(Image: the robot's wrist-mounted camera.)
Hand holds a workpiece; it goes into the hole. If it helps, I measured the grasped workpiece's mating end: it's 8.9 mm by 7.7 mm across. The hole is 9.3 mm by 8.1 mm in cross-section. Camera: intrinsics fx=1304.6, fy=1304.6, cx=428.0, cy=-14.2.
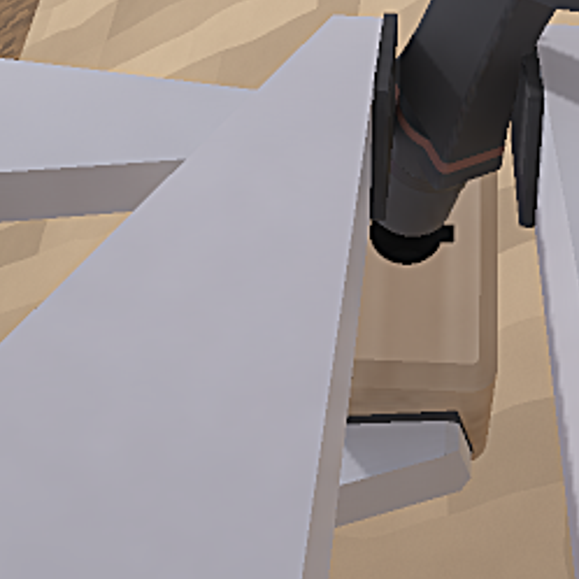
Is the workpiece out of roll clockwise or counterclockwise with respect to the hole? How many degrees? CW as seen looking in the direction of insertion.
Counterclockwise, 30.5°
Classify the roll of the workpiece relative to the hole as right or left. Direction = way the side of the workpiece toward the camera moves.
Right
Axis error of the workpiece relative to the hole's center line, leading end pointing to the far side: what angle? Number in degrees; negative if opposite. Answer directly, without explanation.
-0.2
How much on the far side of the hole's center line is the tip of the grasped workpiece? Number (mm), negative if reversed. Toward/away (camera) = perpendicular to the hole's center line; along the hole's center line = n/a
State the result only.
-14
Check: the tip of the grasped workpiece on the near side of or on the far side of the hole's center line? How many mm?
Near side, 14 mm
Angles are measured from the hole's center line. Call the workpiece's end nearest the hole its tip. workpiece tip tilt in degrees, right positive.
-12.1
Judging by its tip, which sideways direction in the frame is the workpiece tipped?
Left
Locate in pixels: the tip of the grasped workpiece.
[407, 198]
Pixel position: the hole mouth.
[406, 231]
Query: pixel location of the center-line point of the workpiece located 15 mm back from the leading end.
[451, 95]
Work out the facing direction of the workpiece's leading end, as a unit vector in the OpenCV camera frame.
[-0.23, 0.64, 0.73]
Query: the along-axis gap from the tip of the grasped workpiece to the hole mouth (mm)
30 mm
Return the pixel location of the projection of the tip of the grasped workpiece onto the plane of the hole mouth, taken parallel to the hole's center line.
[403, 355]
